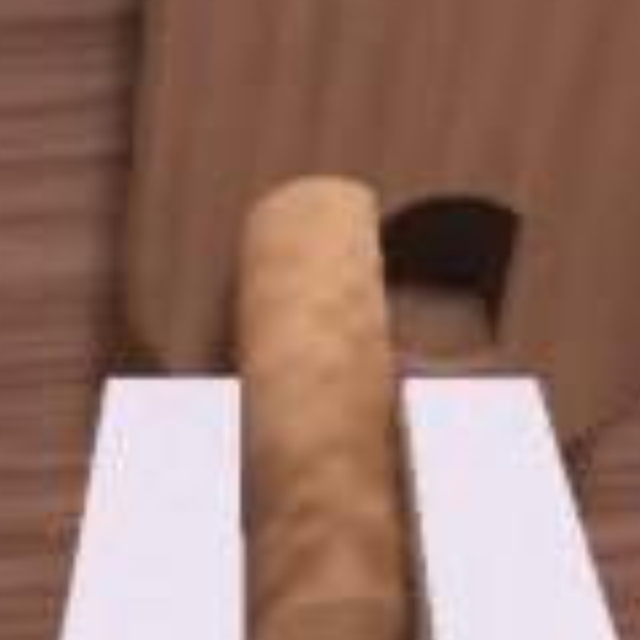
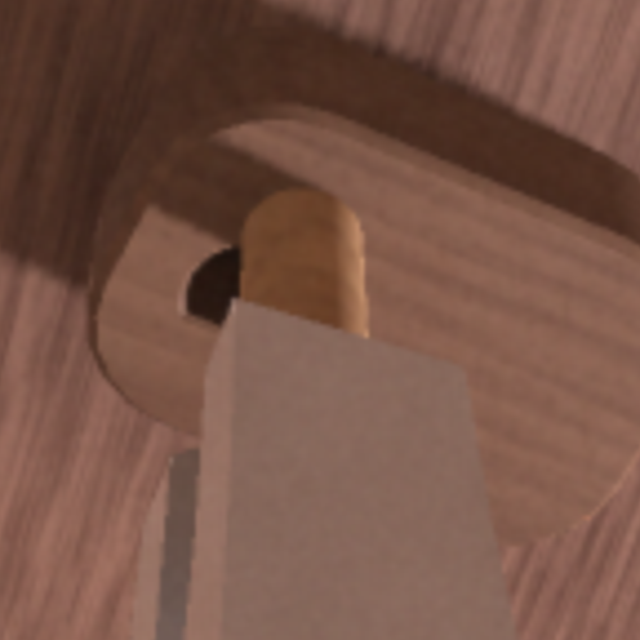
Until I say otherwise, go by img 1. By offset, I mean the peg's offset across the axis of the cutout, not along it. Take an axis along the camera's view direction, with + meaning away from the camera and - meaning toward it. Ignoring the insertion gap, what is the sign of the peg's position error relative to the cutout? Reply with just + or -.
-
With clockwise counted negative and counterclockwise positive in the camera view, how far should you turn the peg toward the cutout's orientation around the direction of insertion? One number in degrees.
-6°
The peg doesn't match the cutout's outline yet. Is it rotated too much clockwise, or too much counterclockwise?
It's rotated too much counterclockwise.
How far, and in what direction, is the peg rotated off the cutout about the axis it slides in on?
6 degrees counterclockwise
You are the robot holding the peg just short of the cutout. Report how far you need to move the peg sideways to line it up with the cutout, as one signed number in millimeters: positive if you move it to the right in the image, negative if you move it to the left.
+7 mm
